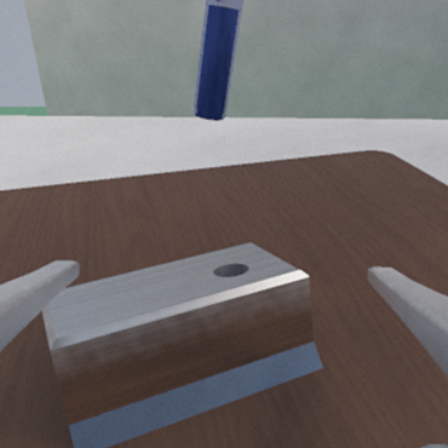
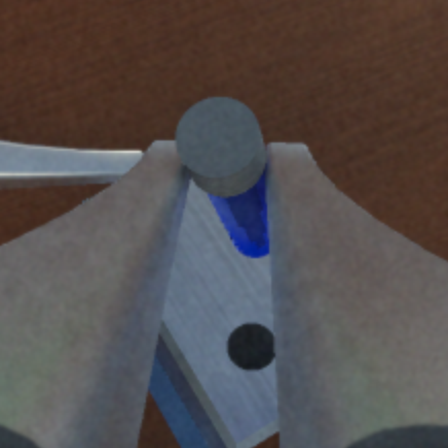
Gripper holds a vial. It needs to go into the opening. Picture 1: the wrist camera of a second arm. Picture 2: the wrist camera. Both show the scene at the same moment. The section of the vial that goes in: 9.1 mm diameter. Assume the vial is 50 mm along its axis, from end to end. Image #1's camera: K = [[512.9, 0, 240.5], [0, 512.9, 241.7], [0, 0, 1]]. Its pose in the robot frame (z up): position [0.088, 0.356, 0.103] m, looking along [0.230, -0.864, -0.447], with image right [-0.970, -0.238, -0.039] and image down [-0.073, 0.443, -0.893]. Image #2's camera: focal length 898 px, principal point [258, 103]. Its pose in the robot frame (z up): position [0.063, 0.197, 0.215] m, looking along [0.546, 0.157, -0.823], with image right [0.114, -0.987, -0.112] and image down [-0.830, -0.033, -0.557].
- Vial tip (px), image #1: [209, 116]
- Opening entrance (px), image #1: [231, 270]
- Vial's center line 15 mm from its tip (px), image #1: [216, 59]
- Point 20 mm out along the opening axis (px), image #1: [223, 205]
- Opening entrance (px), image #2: [251, 346]
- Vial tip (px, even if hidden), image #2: [256, 233]
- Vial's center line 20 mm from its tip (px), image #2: [243, 202]
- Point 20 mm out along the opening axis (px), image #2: [253, 304]
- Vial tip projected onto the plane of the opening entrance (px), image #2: [251, 342]
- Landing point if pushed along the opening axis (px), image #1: [228, 270]
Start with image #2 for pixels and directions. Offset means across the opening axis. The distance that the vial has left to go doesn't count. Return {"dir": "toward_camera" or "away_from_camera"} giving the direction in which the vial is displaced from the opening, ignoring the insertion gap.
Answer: {"dir": "away_from_camera"}
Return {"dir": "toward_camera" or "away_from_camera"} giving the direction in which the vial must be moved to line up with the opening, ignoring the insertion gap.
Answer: {"dir": "toward_camera"}
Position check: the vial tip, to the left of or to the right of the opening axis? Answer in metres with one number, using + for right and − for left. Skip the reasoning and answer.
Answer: -0.0001
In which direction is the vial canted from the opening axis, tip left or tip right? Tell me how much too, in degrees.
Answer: Right, 6°
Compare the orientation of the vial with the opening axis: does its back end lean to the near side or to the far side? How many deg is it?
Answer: Near side, 17°
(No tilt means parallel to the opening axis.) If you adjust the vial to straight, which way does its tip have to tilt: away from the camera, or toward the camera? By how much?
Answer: Toward the camera, 17 degrees
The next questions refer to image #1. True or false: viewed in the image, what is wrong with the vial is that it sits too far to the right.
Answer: False
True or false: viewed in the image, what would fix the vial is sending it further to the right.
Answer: True
